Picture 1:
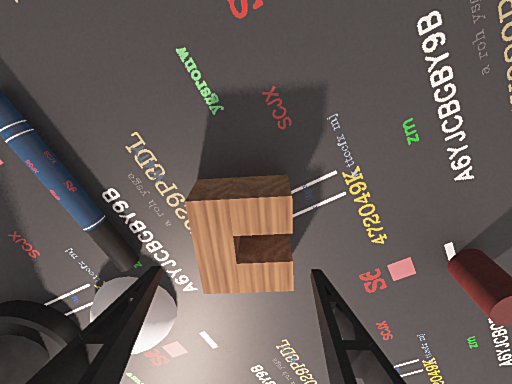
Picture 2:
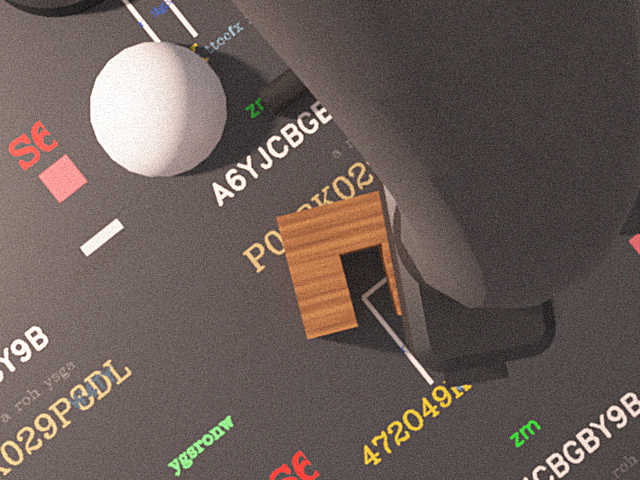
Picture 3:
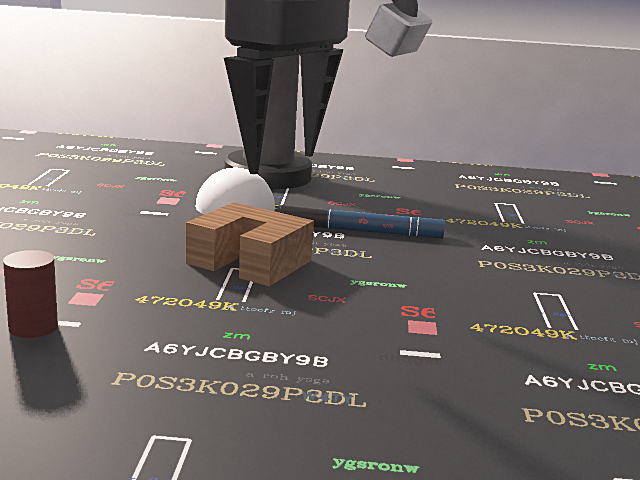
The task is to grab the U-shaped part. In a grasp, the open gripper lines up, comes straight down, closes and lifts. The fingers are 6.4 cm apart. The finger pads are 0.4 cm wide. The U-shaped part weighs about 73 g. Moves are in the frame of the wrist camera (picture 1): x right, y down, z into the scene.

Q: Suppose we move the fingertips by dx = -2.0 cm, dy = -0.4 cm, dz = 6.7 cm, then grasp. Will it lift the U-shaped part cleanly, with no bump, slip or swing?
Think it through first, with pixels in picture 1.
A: Open fingertips: (166, 235) and (260, 236)
Their height above the table: 2.0 cm
Way in: clear.
The fingers overlap it by 1.2 cm from their tips.
Width at the pads: 2.5 cm
Once gripped, the pads press on it head-on.
Weight: about 73 g
Center of mass: (241, 235), 1.5 cm horizontally from the middle of where it's gripped
The pads can hold that.
Answer: Yes
